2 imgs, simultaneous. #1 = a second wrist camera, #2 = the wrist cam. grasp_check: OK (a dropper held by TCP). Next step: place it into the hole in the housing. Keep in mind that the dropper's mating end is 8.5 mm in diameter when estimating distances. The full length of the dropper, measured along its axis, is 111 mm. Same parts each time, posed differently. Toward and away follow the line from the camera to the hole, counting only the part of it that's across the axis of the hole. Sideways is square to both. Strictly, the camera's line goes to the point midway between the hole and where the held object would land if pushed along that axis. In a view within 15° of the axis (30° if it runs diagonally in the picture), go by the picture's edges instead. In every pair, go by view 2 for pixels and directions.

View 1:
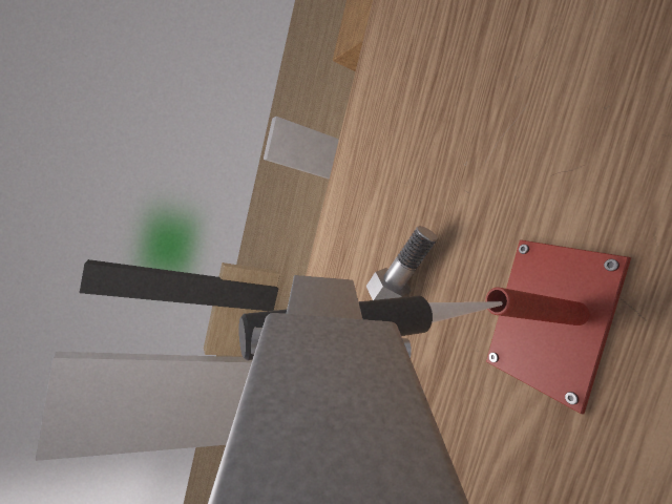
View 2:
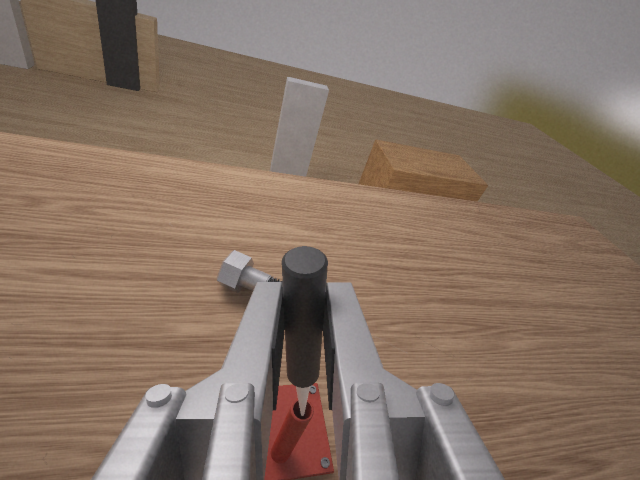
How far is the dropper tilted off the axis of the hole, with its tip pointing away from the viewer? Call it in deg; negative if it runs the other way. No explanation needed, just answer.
5.8
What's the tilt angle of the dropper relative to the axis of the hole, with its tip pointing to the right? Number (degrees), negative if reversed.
11.1
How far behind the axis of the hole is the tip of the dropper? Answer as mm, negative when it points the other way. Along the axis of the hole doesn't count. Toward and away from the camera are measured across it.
-2.2
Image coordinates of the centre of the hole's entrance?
(302, 409)
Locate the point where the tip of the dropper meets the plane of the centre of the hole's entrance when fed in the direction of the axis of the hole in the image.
(302, 414)

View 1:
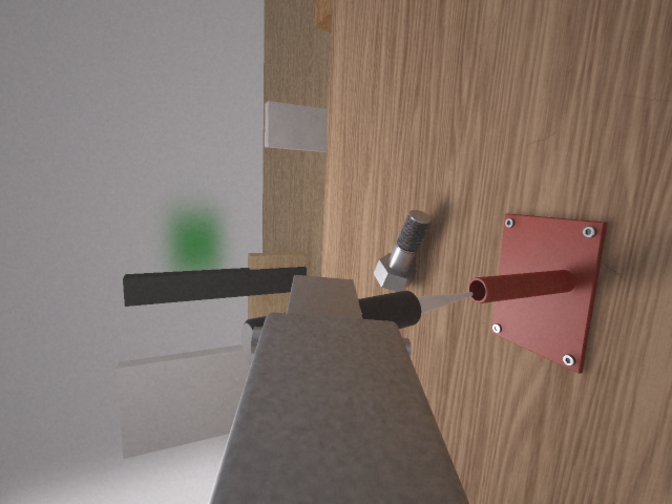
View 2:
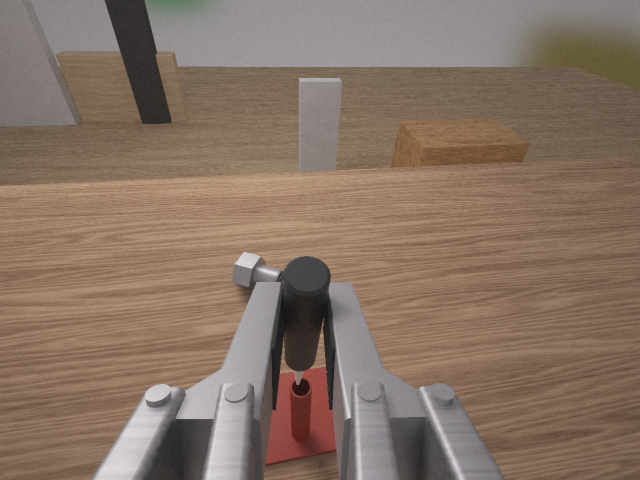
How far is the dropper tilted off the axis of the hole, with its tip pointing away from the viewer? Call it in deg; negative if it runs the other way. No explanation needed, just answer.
10.7
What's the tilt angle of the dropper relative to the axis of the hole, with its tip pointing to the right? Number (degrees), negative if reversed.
-1.6
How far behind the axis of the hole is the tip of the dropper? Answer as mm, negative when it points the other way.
0.7
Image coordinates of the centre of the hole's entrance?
(300, 386)
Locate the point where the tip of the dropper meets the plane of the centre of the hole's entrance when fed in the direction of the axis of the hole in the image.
(297, 385)

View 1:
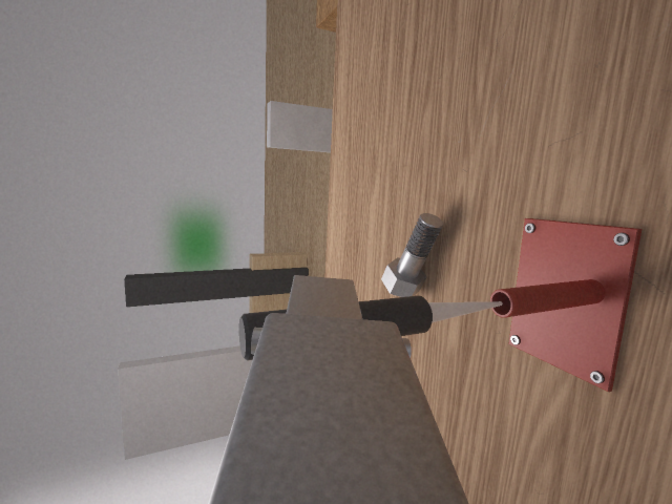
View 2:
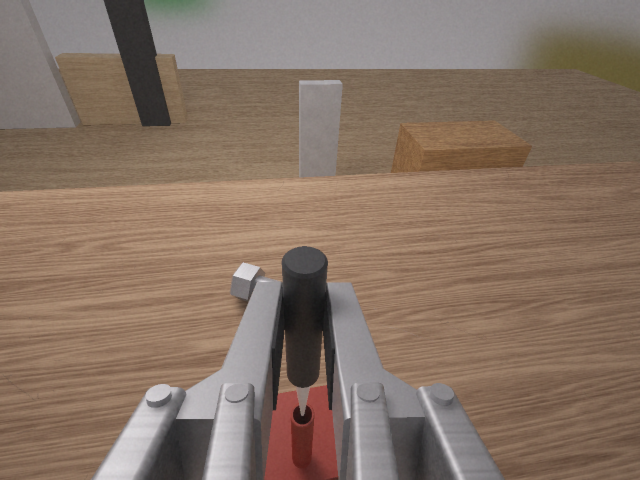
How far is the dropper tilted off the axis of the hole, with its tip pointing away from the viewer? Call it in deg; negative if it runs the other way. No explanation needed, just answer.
0.0
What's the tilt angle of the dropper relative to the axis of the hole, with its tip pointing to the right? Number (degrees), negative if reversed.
0.0
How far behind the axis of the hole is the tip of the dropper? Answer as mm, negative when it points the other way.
0.0
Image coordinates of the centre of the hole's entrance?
(302, 414)
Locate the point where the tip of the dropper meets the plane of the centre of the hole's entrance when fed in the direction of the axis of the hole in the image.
(302, 414)

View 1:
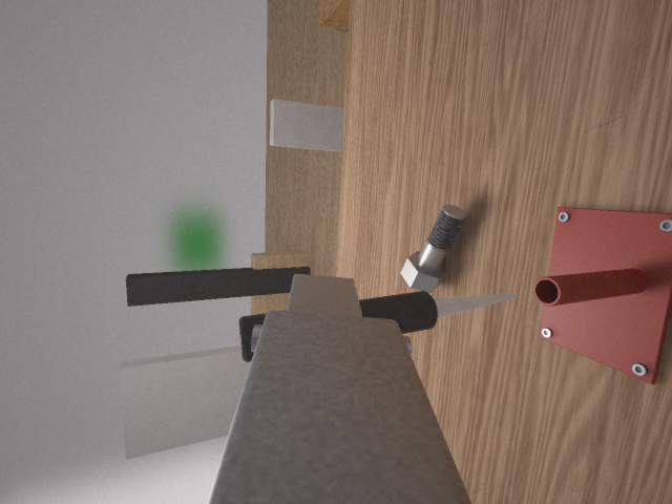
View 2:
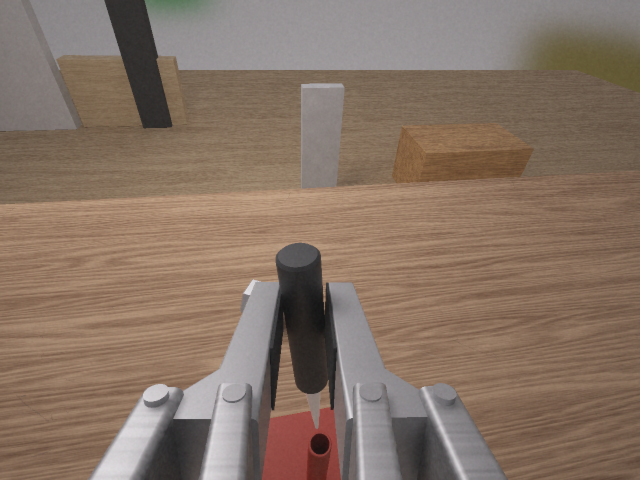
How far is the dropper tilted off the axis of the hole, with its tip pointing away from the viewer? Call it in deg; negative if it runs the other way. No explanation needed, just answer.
-3.9
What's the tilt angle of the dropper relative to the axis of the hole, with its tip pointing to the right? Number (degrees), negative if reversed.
5.5
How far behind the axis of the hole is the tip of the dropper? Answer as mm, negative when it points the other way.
2.9
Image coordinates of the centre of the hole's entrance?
(319, 443)
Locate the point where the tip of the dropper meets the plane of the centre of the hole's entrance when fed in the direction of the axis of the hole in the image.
(316, 437)

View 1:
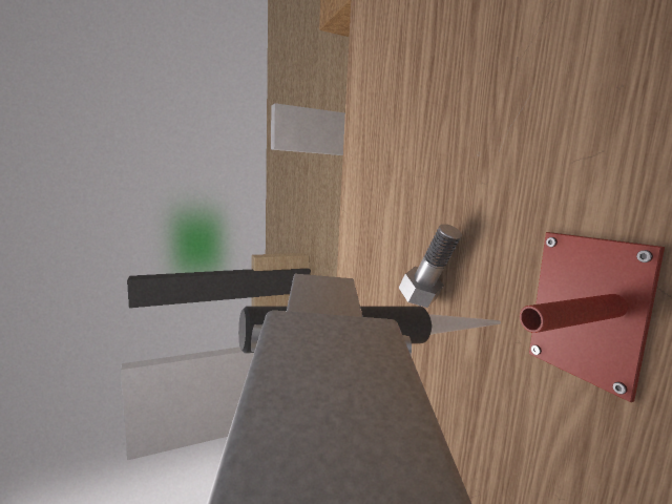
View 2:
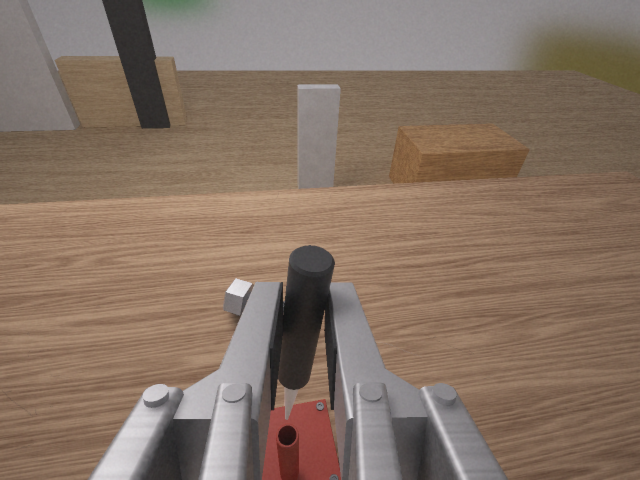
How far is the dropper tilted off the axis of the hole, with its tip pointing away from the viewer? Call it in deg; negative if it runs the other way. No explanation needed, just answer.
-0.9
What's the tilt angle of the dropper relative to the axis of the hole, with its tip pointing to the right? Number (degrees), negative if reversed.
-5.5
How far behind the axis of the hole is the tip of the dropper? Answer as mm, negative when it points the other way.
1.4
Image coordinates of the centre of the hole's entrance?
(287, 435)
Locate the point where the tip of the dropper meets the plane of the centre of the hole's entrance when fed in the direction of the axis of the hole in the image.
(287, 432)

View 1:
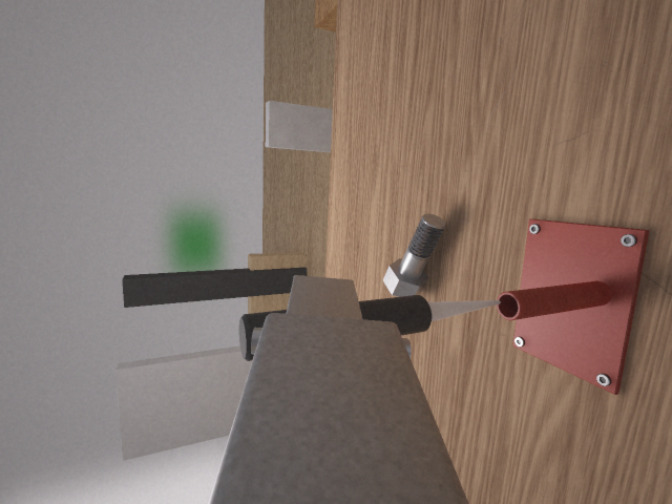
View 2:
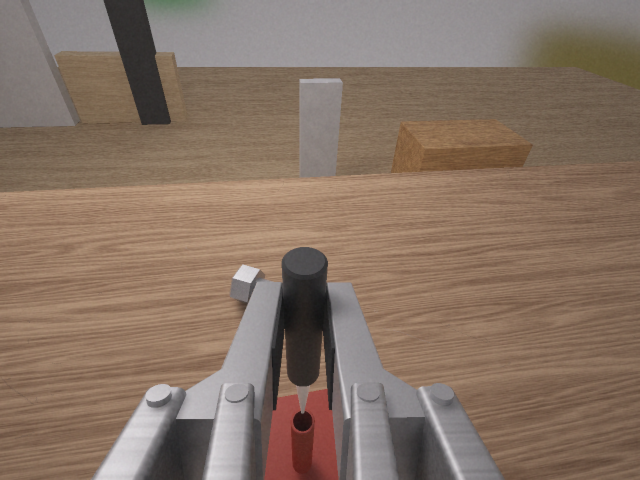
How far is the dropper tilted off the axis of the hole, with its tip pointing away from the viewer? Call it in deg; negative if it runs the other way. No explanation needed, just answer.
0.5
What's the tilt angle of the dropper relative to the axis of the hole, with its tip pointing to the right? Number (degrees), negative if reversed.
0.0
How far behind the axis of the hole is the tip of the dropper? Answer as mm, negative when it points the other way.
4.1
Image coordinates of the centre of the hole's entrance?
(302, 420)
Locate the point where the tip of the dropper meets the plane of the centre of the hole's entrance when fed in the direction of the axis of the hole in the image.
(302, 412)
